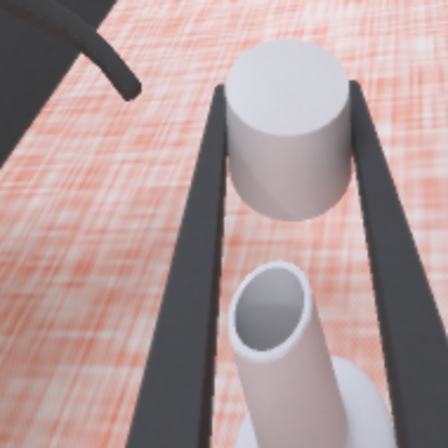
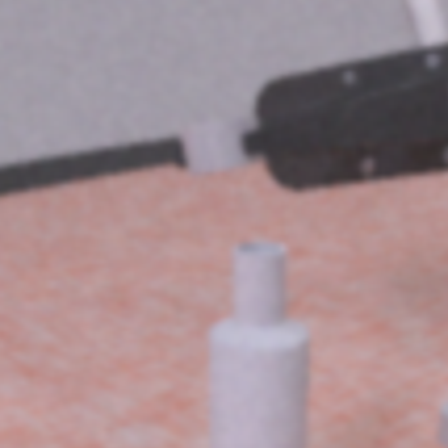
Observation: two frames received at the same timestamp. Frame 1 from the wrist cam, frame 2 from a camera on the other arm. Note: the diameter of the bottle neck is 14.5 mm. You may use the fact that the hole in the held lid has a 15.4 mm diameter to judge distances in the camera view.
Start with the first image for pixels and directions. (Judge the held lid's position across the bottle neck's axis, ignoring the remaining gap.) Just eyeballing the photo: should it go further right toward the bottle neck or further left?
It should go further left.
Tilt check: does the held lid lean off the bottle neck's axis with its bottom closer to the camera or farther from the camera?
farther
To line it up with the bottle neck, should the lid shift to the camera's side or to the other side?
the other side
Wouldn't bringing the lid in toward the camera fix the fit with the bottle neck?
No
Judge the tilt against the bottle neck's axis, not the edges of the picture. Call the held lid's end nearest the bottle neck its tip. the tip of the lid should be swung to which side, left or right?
right
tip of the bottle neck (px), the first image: [269, 306]
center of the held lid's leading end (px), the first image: [290, 161]
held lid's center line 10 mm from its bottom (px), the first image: [287, 99]
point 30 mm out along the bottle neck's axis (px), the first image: [218, 120]
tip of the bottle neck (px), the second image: [259, 248]
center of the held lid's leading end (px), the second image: [227, 168]
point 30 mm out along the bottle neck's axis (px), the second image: [258, 136]
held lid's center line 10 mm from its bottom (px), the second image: [220, 132]
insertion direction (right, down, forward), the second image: [0.06, 0.91, 0.41]
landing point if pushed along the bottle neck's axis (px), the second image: [229, 243]
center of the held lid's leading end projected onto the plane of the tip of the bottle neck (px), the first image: [326, 289]
